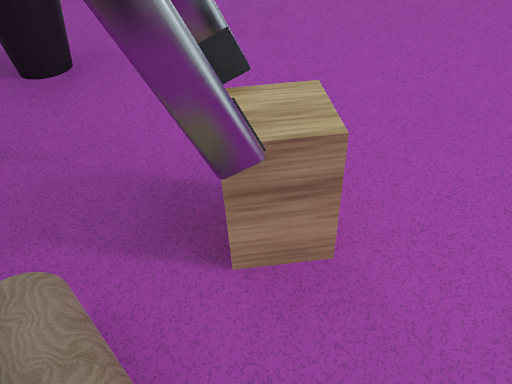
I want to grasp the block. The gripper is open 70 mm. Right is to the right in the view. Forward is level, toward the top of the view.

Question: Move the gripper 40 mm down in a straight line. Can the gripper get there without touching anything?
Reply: Yes.
